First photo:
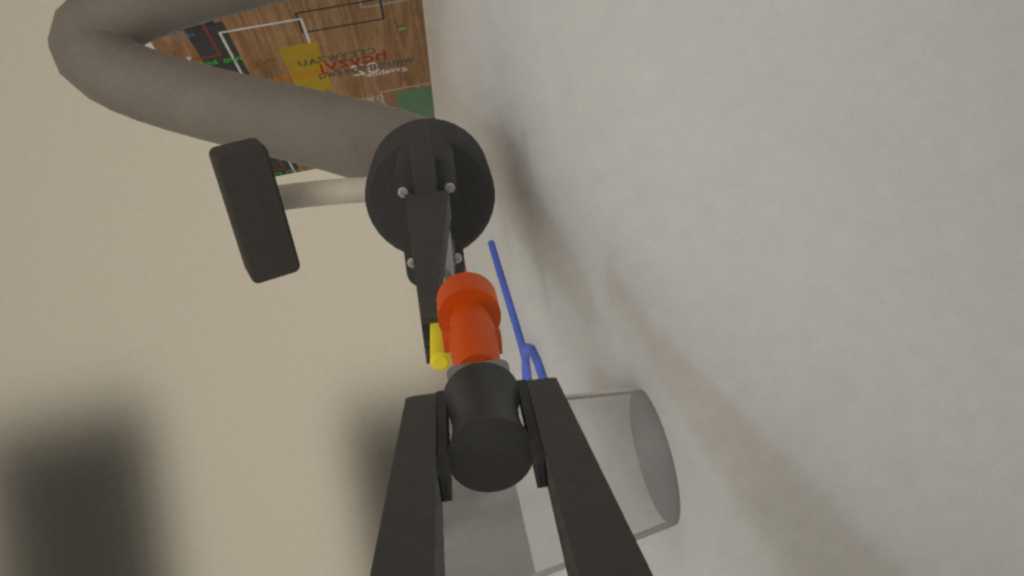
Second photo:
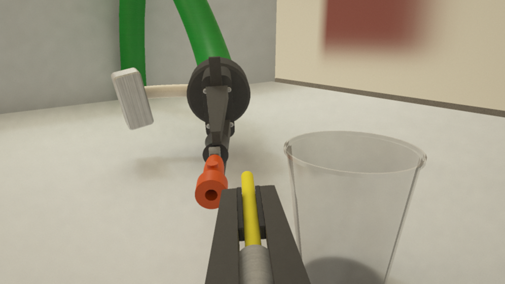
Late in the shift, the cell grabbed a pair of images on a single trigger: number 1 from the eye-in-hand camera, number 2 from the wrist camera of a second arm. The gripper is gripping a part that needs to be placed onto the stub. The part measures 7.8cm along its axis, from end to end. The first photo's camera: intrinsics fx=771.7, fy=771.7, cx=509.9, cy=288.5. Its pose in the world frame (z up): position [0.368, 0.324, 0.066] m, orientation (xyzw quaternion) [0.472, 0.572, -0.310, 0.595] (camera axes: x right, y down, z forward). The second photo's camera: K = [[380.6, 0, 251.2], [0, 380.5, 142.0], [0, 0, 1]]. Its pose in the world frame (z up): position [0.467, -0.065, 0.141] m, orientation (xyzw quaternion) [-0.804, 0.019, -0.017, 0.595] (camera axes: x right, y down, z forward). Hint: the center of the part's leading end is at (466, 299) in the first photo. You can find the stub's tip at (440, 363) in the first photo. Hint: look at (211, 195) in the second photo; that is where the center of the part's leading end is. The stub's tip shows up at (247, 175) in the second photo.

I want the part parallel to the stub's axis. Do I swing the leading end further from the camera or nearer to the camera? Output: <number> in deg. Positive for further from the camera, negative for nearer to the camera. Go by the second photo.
1

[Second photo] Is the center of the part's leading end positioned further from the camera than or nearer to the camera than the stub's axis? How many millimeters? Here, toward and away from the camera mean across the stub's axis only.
11.7 mm further

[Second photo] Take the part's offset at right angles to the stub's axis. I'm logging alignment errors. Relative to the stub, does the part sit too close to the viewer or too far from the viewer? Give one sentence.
It sits too far from the viewer.
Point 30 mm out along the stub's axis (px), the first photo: (442, 416)
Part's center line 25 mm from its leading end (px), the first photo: (472, 337)
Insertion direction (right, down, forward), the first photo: [-0.10, -0.38, 0.92]
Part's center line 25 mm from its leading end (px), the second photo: (213, 174)
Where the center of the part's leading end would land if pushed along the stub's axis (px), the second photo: (211, 195)
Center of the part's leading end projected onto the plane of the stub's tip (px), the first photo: (466, 299)
